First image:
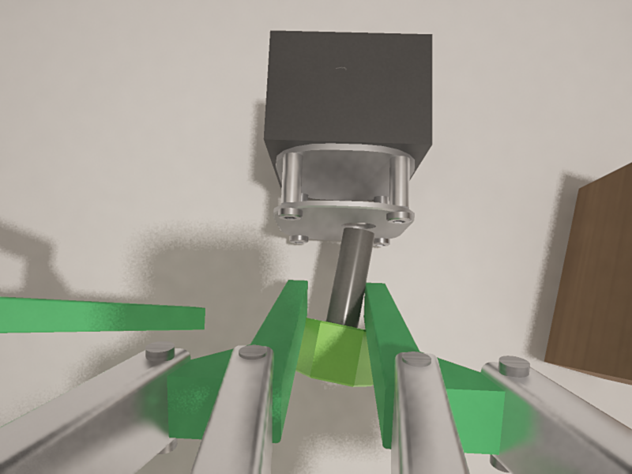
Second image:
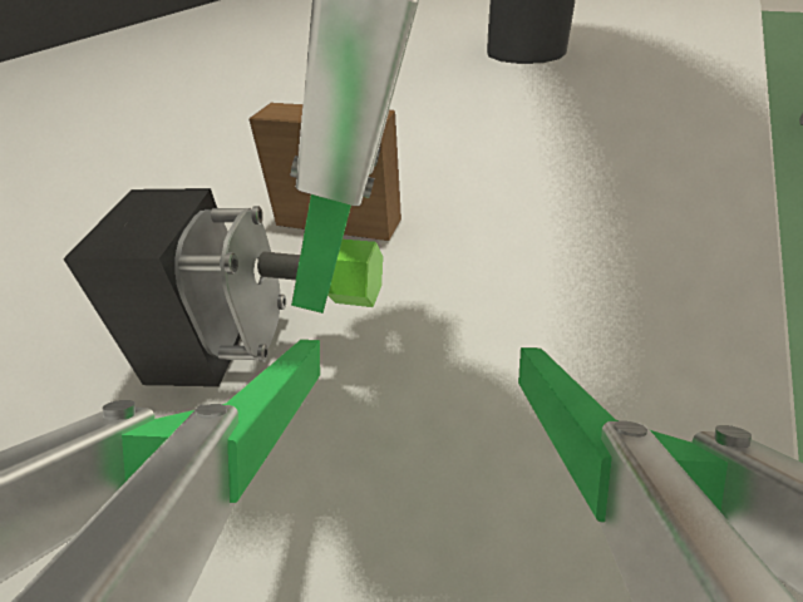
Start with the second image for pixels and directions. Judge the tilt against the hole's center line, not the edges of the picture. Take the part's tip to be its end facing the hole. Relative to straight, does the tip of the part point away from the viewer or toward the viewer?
away
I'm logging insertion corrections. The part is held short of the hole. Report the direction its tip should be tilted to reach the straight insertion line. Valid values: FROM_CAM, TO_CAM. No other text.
TO_CAM
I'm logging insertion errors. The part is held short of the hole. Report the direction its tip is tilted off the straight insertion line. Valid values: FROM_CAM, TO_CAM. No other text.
FROM_CAM
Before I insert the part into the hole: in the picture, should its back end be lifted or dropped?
Lifted
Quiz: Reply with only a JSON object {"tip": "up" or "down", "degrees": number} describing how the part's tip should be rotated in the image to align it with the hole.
{"tip": "down", "degrees": 5}
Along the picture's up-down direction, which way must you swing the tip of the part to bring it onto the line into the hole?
Downward
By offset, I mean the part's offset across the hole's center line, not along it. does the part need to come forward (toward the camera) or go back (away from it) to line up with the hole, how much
back, 1.8 mm
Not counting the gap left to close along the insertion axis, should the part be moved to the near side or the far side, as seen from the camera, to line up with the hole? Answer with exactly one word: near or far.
far
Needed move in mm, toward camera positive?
-1.8 mm
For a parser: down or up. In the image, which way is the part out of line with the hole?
up
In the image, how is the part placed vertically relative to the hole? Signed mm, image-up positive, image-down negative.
+2.4 mm
